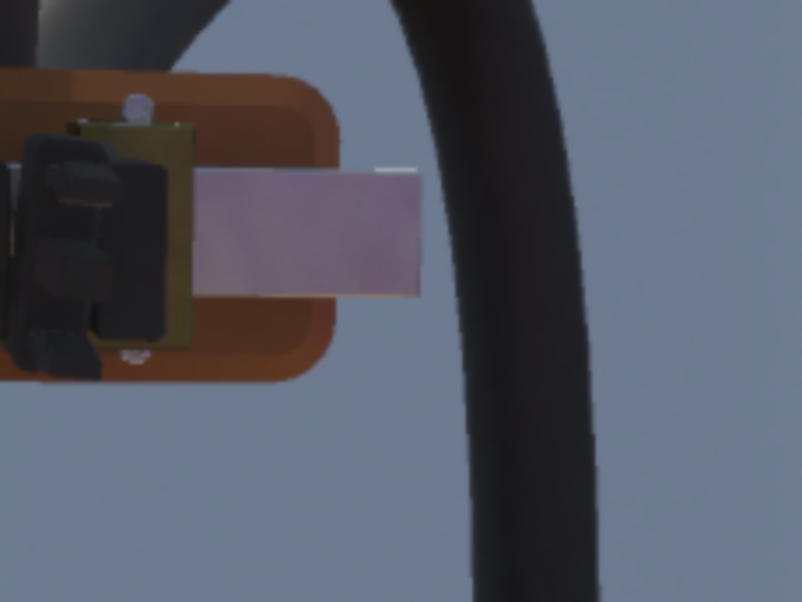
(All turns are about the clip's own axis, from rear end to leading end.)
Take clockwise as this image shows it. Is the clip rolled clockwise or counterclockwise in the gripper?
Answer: clockwise
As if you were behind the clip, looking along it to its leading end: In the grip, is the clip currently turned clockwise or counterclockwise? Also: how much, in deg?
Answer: 6° counterclockwise
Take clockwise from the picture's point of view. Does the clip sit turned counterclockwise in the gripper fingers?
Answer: no
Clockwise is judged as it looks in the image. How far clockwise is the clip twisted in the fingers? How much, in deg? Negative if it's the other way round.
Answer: 6
